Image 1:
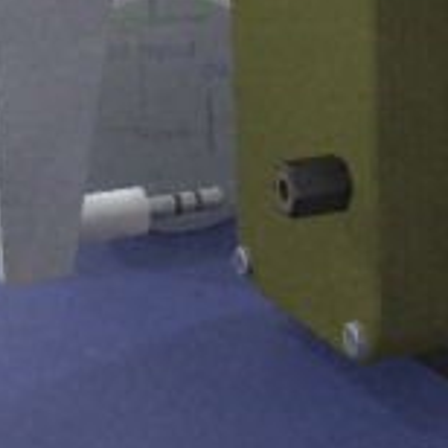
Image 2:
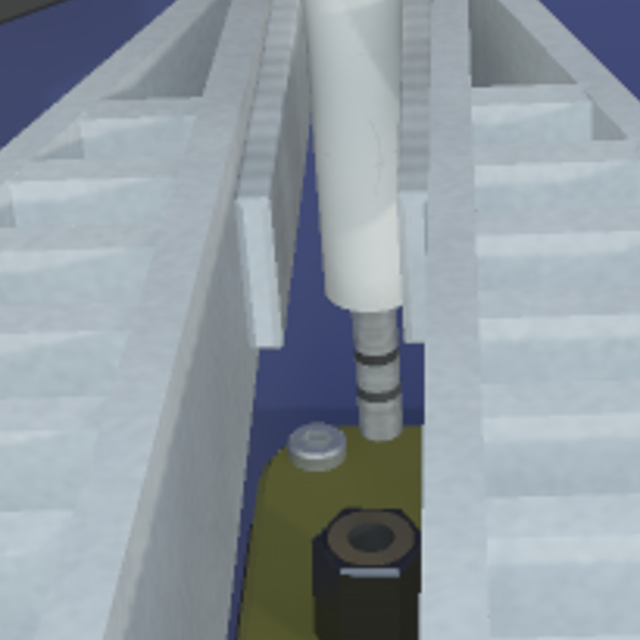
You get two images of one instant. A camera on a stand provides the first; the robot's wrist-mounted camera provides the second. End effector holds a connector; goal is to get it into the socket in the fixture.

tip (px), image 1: (221, 197)
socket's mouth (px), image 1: (283, 190)
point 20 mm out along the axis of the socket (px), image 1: (170, 207)
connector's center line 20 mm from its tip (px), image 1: (105, 216)
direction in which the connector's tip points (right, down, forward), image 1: [0.90, -0.10, 0.43]
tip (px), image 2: (381, 433)
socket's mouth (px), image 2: (371, 537)
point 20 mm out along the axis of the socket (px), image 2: (368, 336)
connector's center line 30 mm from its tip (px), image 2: (360, 102)
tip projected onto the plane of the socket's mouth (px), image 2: (382, 538)
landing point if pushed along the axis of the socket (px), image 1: (281, 189)
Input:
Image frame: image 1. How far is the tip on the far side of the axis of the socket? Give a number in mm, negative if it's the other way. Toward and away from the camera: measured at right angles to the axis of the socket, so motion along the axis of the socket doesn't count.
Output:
1
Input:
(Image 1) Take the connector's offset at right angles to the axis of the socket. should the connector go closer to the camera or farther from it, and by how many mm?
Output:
closer to the camera, 1 mm
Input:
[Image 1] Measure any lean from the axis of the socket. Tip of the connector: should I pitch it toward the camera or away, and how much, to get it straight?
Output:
Toward, 3°
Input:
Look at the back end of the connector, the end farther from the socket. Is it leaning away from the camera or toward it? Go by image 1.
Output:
Toward it
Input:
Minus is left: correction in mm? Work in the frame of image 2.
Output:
-1 mm
